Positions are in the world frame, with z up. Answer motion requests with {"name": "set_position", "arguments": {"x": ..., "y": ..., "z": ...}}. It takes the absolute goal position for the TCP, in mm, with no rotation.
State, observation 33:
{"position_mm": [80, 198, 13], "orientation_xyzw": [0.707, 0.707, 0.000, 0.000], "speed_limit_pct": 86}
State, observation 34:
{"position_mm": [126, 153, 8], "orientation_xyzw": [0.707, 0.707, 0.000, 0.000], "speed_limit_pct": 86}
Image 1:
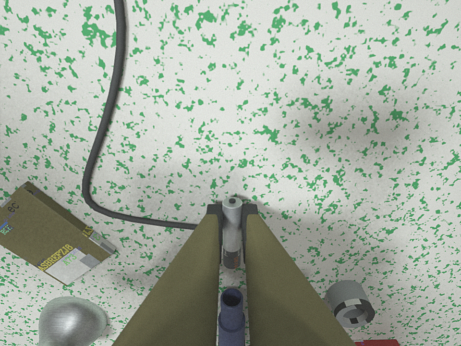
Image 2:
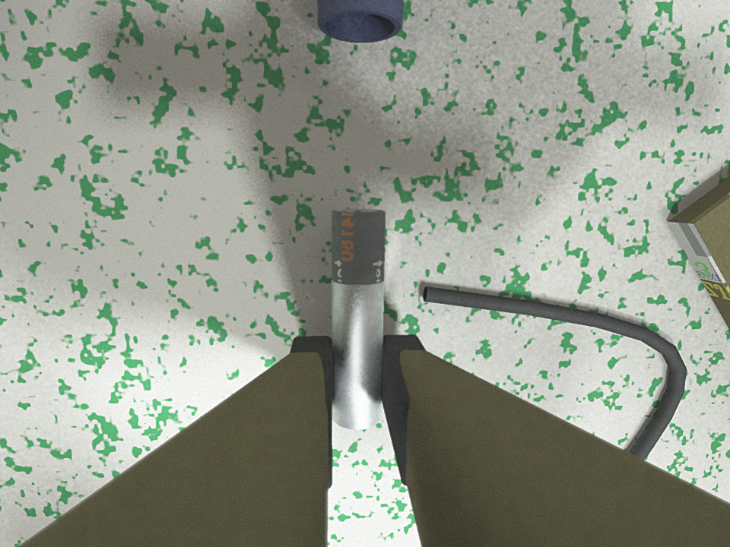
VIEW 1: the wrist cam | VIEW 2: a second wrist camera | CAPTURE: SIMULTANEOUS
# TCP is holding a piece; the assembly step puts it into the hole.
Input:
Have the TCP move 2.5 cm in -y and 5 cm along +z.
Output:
{"name": "set_position", "arguments": {"x": 126, "y": 128, "z": 58}}
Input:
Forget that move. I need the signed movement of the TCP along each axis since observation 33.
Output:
[46, -45, -5]
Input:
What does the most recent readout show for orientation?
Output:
[0.707, 0.707, 0.000, 0.000]
